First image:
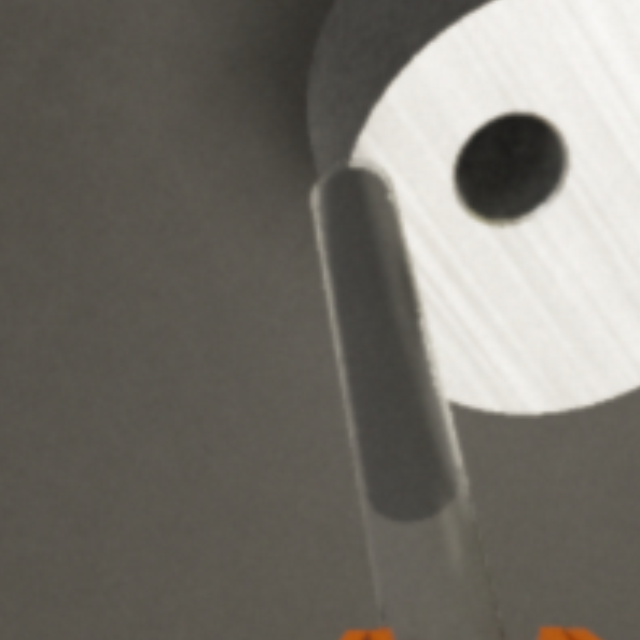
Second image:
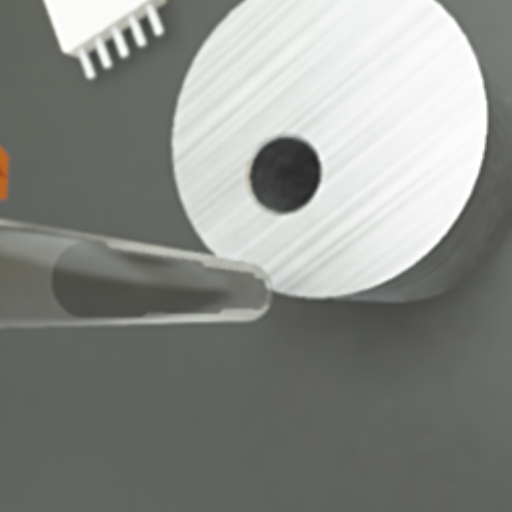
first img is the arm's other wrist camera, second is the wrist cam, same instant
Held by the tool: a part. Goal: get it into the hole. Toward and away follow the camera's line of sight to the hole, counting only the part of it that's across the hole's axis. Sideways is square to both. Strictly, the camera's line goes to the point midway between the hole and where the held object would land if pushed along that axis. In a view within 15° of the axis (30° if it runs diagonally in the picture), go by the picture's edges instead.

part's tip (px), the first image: (352, 193)

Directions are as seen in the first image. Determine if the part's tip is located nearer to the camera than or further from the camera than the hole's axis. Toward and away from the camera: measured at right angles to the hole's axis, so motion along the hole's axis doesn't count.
nearer
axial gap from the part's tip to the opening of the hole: 9 mm

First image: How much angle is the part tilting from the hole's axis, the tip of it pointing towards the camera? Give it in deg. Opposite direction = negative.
+6

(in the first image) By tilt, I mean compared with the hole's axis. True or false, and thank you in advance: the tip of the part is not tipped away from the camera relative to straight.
True
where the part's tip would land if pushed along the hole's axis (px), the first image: (343, 163)
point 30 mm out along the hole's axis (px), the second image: (197, 142)
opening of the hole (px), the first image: (510, 170)
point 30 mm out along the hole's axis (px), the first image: (567, 280)
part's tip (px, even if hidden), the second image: (246, 291)
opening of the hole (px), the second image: (282, 174)
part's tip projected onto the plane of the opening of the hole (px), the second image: (268, 293)

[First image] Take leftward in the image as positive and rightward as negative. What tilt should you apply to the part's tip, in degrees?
3°

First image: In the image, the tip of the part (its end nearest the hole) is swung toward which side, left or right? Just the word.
right
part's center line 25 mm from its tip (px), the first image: (377, 316)

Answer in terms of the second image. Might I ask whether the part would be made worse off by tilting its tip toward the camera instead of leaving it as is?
No
